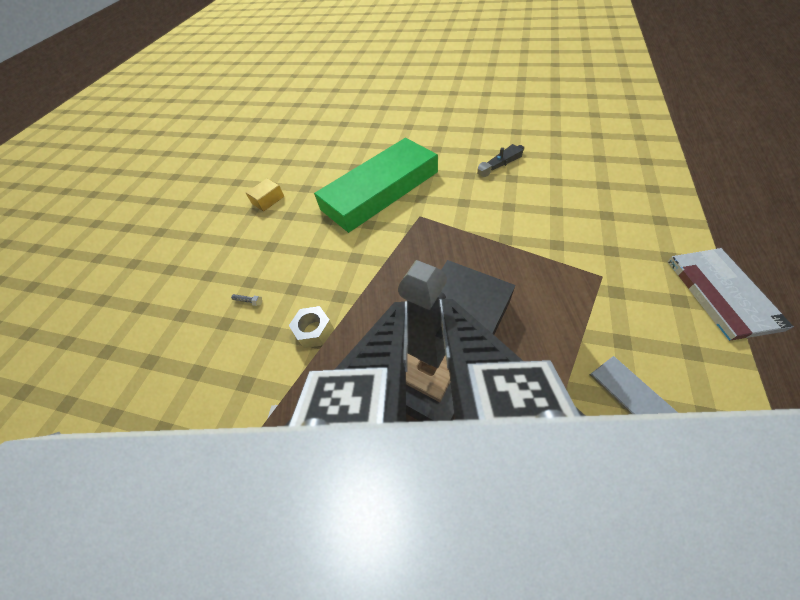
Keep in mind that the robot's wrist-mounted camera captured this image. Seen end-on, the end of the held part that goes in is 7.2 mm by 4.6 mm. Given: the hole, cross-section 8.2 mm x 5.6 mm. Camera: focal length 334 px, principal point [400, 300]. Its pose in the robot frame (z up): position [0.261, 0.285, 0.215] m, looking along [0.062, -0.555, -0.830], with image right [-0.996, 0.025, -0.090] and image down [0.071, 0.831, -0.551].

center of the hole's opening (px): [427, 367]
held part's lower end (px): [426, 359]
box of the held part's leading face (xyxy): [418, 352, 434, 366]
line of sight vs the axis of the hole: 22°
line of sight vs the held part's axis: 23°
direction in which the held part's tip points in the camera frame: [0.09, 0.55, 0.83]
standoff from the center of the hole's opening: 8.5 mm
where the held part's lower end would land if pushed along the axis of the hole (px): [427, 367]
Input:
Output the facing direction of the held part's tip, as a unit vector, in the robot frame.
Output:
[0.00, -0.01, -1.00]
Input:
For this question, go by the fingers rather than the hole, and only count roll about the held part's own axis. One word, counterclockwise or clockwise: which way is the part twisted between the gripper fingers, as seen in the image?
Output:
clockwise
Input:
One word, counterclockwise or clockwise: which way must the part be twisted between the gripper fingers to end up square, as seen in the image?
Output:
counterclockwise
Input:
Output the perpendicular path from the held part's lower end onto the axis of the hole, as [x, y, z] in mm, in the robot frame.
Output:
[0.0, 0.1, 0.0]
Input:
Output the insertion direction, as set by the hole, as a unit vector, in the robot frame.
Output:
[0.00, 0.00, -1.00]
